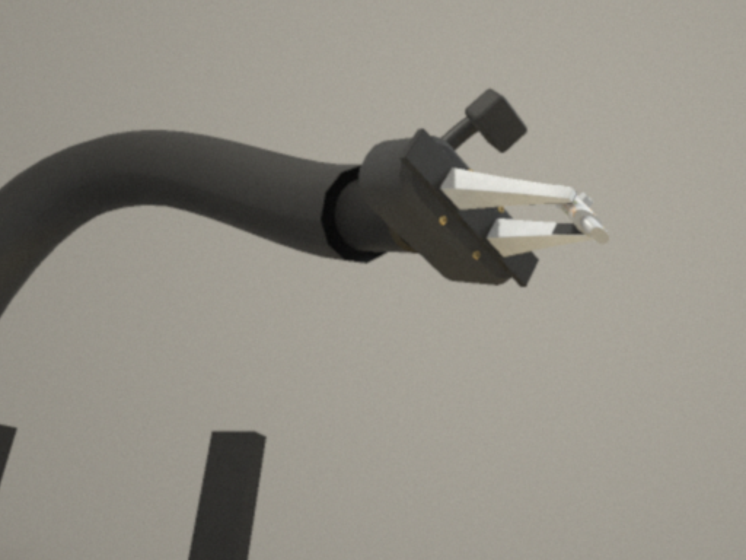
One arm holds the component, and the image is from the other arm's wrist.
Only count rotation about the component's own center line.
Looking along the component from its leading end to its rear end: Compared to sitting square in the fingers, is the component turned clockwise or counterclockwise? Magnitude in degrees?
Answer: counterclockwise, 9°

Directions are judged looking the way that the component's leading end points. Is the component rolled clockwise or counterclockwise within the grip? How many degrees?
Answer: clockwise, 9°

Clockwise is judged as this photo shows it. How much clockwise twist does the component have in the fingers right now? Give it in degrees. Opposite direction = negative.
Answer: -9
